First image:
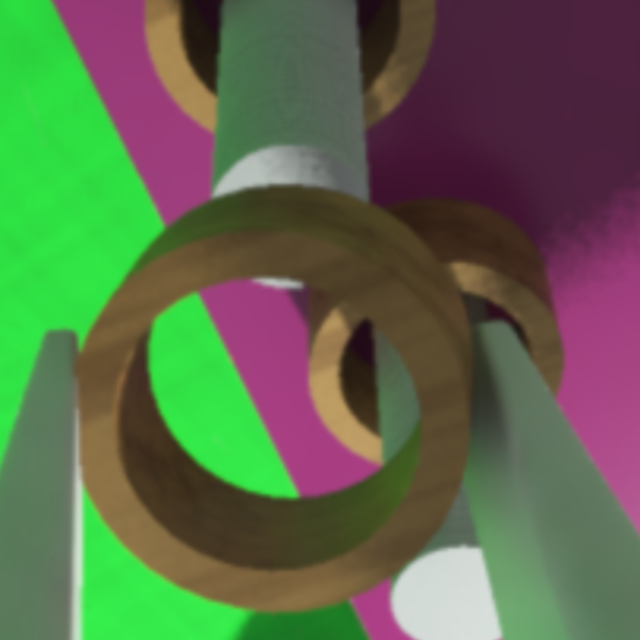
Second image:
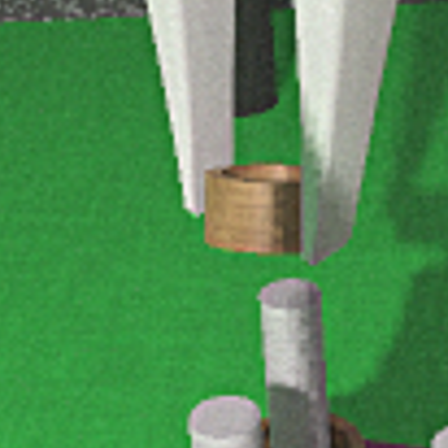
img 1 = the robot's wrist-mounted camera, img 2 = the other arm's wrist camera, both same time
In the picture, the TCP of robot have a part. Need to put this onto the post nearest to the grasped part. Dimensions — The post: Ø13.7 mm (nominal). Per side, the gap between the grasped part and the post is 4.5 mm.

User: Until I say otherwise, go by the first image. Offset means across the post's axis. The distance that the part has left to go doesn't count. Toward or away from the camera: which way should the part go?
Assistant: Toward the camera

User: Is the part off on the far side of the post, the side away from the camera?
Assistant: Yes

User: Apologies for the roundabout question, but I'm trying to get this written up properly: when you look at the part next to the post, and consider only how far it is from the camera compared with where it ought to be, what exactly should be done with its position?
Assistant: Move it closer to the camera

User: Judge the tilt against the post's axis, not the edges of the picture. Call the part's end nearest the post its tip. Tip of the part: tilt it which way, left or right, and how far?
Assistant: 7° to the left

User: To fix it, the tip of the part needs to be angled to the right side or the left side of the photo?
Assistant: It needs to be angled to the left side.

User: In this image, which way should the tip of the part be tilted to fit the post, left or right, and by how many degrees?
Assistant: Left, 7 degrees

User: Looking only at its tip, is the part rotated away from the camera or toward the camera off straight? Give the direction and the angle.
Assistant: Away from the camera, 16°

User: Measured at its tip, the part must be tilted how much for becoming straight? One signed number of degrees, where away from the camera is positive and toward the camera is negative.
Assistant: -16°
